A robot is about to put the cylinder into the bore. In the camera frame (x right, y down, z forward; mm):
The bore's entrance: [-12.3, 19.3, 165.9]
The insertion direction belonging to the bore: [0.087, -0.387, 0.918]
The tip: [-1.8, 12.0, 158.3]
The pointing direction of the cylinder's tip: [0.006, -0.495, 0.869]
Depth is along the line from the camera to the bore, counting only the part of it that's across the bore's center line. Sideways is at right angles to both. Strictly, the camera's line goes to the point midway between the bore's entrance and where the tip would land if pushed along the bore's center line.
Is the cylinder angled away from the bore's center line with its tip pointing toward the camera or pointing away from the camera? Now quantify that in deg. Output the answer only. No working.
toward, 5 degrees
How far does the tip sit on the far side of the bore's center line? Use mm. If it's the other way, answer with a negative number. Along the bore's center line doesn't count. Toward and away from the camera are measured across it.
-12.0
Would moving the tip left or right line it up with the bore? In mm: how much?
left, 8.2 mm
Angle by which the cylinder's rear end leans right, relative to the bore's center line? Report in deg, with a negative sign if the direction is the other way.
+6
